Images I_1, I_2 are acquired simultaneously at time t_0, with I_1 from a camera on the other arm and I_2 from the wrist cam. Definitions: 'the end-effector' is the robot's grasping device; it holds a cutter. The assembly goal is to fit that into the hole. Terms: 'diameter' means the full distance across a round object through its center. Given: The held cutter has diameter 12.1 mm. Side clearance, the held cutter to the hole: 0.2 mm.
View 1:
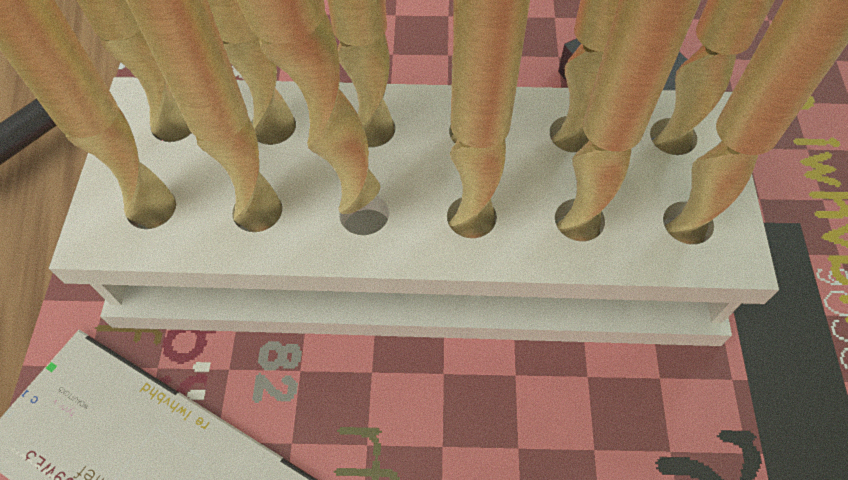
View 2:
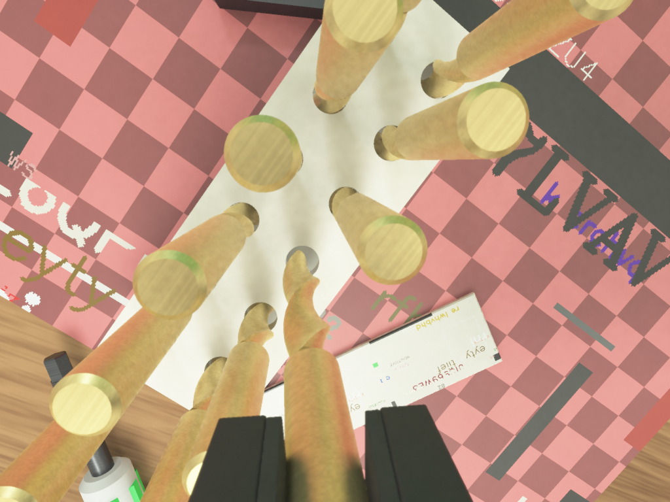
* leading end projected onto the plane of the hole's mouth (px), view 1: [361, 211]
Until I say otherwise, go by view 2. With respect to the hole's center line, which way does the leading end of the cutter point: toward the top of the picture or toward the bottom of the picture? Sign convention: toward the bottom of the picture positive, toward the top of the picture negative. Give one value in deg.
-7
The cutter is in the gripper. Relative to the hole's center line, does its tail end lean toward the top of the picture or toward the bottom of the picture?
down
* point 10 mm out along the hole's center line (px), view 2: [302, 268]
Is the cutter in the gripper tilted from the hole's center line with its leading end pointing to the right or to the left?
left
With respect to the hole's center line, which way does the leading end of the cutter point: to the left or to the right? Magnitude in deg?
left, 3°
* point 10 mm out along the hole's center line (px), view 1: [360, 191]
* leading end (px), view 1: [359, 197]
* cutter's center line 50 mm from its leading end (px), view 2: [307, 338]
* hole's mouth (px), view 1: [364, 213]
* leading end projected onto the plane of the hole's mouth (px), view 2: [299, 262]
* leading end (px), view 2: [299, 266]
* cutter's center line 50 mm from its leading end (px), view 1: [308, 69]
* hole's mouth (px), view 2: [302, 262]
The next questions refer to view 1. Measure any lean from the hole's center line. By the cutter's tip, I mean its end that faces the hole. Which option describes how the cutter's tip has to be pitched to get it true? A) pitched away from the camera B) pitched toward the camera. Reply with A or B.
B
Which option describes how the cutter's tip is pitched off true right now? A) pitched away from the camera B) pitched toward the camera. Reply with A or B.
A
